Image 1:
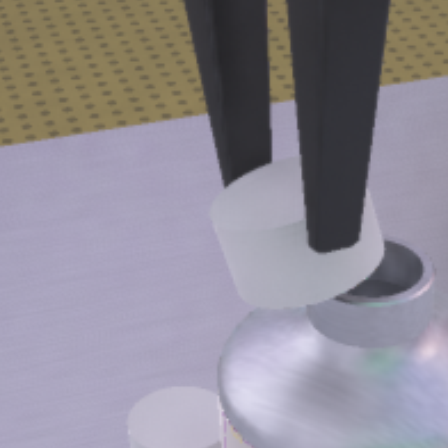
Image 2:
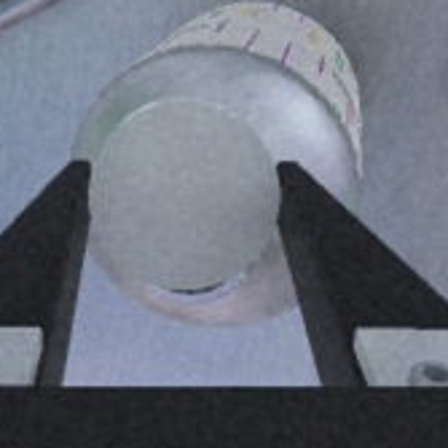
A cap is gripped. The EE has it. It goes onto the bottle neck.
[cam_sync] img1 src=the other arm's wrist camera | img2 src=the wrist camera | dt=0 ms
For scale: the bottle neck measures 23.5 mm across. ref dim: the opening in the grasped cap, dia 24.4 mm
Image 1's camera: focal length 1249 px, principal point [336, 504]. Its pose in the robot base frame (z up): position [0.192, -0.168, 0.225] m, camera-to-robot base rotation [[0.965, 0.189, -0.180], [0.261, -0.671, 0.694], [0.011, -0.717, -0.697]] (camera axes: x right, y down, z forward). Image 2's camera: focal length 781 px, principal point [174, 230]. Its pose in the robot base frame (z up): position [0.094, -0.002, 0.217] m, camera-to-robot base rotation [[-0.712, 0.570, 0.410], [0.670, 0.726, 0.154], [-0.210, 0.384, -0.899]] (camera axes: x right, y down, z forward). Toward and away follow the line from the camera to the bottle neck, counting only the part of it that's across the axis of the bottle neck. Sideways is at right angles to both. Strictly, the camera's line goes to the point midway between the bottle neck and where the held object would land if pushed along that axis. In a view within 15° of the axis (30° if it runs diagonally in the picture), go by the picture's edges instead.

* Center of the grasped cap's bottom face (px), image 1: [310, 268]
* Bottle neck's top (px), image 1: [371, 267]
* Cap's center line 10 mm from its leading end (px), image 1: [294, 217]
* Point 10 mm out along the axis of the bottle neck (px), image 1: [372, 219]
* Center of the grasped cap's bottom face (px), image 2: [181, 182]
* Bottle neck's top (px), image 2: [185, 244]
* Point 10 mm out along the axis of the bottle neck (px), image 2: [172, 269]
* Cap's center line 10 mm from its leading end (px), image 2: [183, 192]
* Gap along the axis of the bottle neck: 4.0 mm
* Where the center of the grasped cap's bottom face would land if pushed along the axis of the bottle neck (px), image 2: [186, 174]
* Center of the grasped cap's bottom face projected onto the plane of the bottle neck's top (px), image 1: [310, 287]
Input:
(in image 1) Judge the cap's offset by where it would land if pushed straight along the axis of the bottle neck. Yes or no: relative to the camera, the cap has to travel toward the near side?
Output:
No
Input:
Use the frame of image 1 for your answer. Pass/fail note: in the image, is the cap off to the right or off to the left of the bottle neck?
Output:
Off to the left
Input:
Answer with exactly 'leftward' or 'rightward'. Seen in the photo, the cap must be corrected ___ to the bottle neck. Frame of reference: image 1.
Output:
rightward
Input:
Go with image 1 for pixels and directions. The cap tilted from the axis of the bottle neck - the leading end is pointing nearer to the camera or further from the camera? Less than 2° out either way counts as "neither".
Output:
Nearer
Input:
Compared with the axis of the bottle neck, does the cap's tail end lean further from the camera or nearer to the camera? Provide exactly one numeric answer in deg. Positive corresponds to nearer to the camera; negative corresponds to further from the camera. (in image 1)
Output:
-5.3
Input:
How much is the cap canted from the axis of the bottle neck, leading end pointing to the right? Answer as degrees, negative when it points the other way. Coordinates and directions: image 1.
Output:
16.3
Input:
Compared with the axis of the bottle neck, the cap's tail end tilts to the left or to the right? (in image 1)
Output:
Left
